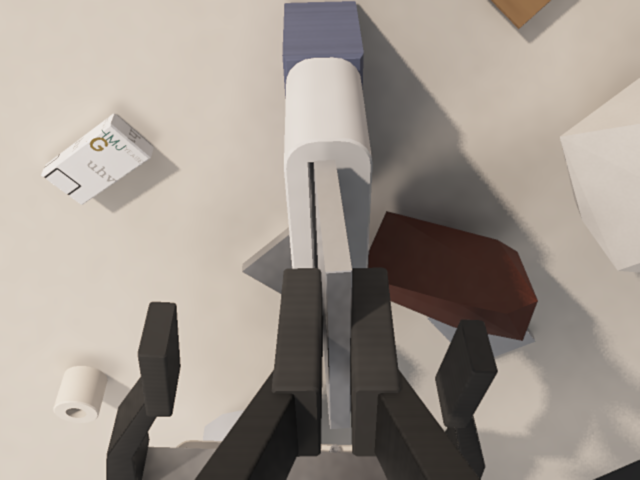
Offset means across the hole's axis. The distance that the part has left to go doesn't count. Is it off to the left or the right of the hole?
right
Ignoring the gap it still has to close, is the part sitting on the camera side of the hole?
Yes
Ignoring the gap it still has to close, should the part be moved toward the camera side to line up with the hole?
No
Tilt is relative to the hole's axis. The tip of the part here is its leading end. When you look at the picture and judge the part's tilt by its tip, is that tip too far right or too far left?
The tip is too far left.
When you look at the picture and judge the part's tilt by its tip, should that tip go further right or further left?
The tip should go further right.
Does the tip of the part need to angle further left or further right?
Further right
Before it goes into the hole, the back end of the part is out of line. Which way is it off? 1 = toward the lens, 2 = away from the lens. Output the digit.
1
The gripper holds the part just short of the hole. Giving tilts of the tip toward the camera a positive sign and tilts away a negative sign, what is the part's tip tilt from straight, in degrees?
-3.8°
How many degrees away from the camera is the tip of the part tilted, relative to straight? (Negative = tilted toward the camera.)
3.8°
